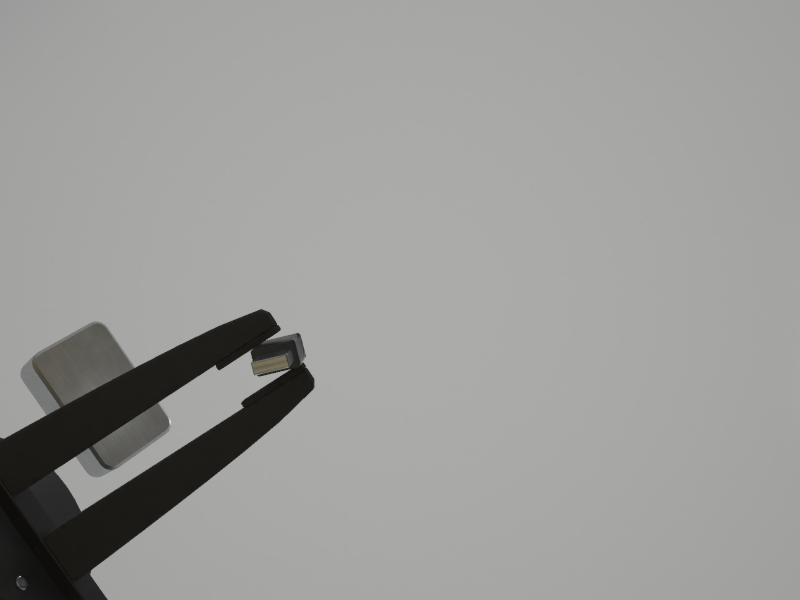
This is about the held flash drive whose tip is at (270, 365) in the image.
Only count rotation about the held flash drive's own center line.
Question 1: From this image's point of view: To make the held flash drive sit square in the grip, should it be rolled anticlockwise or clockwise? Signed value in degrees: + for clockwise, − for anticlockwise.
-19.7
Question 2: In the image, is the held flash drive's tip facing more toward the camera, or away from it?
toward
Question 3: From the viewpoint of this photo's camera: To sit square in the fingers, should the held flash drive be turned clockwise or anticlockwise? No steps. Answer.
anticlockwise
